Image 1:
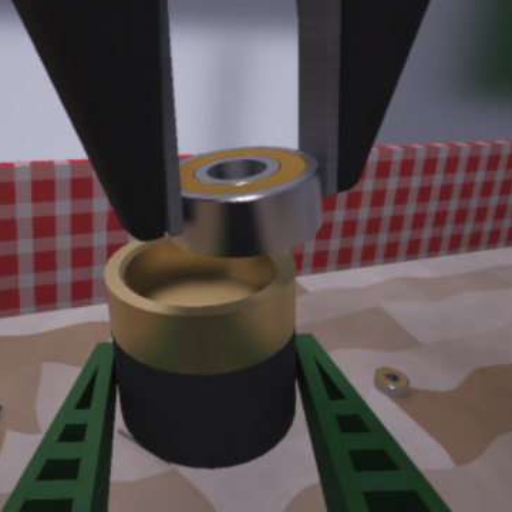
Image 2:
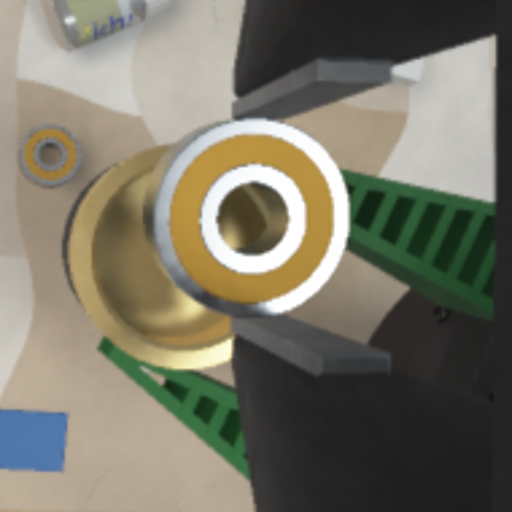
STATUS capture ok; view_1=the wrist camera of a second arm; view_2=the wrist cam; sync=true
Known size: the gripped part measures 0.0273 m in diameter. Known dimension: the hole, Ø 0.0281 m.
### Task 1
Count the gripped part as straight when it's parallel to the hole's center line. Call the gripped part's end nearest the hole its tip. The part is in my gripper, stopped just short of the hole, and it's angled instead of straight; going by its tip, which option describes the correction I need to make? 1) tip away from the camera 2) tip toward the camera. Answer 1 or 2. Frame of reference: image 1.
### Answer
2
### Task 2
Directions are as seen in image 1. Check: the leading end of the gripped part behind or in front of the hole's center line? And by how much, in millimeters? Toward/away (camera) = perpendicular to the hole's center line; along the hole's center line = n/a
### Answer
In front, 1.5 mm
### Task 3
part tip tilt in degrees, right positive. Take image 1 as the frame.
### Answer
4
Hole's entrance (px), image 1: (198, 262)
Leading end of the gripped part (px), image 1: (242, 220)
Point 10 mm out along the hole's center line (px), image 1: (194, 212)
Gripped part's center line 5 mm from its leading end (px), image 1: (239, 194)
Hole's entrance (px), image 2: (186, 255)
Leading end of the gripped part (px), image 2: (235, 213)
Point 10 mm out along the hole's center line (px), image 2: (200, 259)
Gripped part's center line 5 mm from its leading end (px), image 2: (244, 216)
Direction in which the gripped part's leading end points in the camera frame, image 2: [-0.14, -0.08, 0.99]
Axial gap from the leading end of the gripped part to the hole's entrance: 8.8 mm
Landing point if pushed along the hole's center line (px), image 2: (220, 213)
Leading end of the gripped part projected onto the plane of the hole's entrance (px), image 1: (243, 265)
